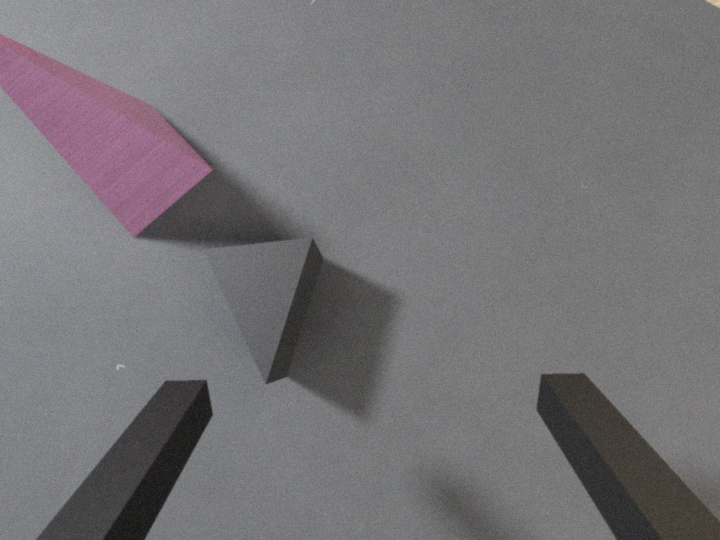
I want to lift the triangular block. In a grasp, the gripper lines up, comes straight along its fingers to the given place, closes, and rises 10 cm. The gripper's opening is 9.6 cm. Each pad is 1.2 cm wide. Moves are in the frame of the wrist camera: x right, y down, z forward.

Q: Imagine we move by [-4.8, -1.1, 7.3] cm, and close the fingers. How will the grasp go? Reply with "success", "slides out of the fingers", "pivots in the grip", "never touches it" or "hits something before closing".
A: success

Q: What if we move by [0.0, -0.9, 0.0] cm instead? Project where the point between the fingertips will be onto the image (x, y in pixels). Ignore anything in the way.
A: [372, 362]

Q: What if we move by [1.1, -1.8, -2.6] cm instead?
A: [423, 351]

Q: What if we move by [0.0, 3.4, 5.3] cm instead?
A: [368, 436]
